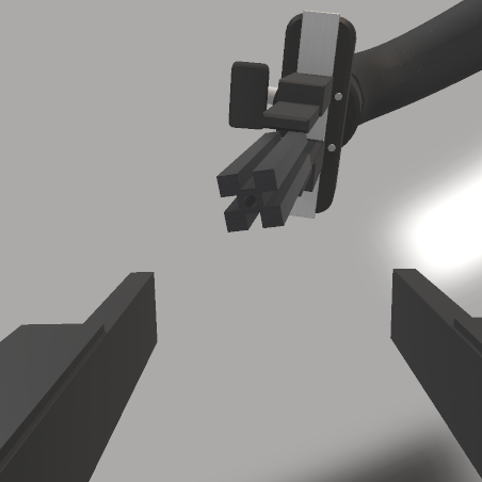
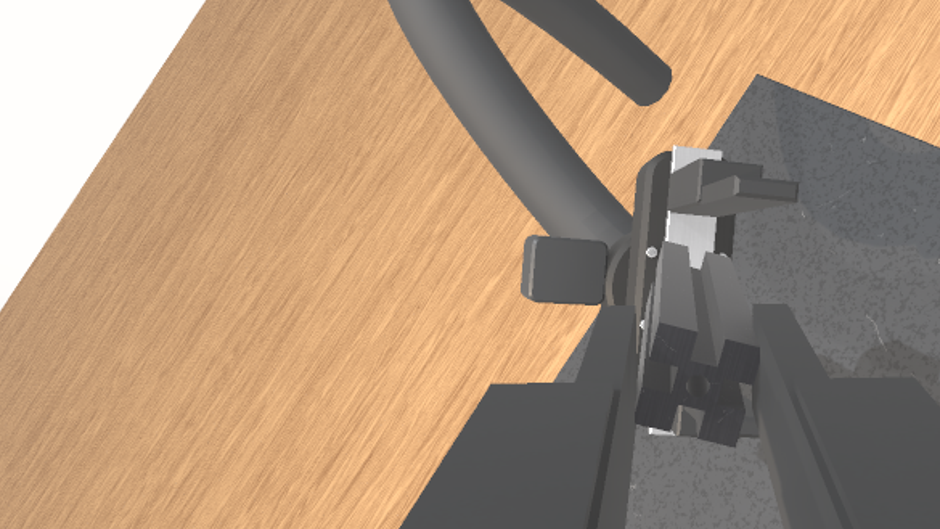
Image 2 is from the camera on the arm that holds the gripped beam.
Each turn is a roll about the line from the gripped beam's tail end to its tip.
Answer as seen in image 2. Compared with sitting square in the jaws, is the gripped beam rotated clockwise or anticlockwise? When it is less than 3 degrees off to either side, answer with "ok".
Clockwise
